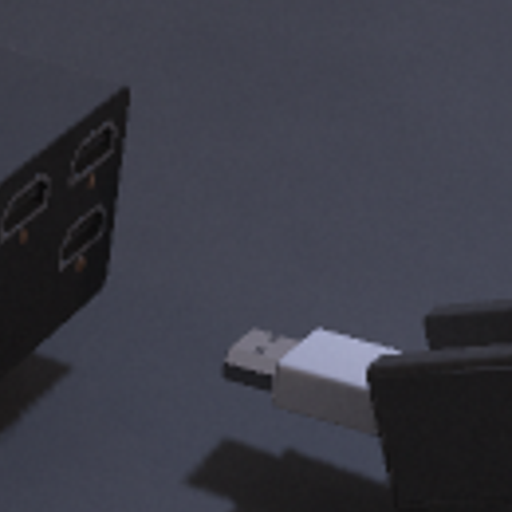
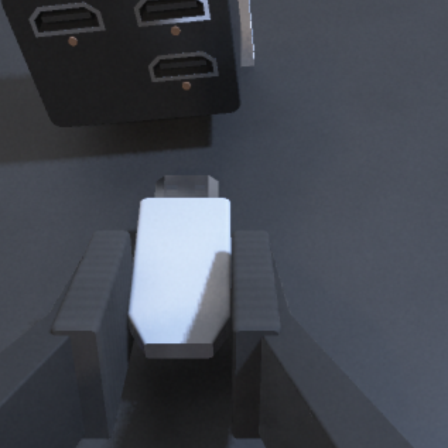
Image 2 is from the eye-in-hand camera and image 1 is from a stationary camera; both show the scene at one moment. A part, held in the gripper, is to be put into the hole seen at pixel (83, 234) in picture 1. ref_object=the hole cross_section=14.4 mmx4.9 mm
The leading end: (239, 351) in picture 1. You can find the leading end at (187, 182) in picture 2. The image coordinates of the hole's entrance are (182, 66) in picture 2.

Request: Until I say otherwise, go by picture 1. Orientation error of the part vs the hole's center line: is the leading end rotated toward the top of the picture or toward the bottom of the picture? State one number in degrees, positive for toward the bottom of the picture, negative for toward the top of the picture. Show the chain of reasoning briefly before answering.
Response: Leading end at (239, 351)
10 mm back along its center line: (300, 368)
If it were straight, that would be at (299, 371)
The difference has a component of 3.7 px toward the top of the picture
At about 6.6 px/mm, that's 3.7 / 6.6 = 0.6 mm
Its back end leans asin(0.6 / 10) = 3° that way, so its leading end points toward the bottom of the picture
=> +3
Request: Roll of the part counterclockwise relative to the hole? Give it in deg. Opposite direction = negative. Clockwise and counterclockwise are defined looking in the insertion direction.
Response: -7
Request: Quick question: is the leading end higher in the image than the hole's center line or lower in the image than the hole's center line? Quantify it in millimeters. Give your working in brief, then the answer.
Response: Leading end at (239, 351), hole at (83, 234)
Gap along the axis ≈ 27.8 mm
Pushed straight in, it lands at (77, 295)
Its miss has a component of 59.8 px toward the bottom of the picture
Scale that way ≈ 6.4 px/mm
Offset = 59.8 / 6.4 = 9.3 mm
=> lower, 9.3 mm
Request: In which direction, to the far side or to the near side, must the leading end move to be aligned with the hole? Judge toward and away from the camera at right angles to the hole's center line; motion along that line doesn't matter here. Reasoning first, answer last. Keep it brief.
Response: Picture 1: leading end at (239, 351), hole at (83, 234)
Picture 2: leading end at (187, 182), hole at (182, 66)
Let g be the gap along the axis, d the offset away from picture 1's camera, and s the offset downward in picture 1
s ≈ 9.3 mm
In picture 1 it looks 28.2 mm out along the axis: 0.94 g + 0.34 d = 28.2
In picture 2 it looks 3.4 mm across the axis (right is positive): 0.97 d - 0.25 s = 3.4
Solving: g = 27.9 mm, d = 5.9 mm
=> near side
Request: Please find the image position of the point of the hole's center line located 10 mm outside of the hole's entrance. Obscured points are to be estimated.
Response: (140, 253)
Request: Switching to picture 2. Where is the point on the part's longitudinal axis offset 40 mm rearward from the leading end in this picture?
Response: (180, 323)
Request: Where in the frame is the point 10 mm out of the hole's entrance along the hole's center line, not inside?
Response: (180, 92)
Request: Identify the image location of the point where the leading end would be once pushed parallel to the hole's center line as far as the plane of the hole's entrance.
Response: (192, 104)
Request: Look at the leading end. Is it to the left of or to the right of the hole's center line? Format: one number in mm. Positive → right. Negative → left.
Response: +3.2
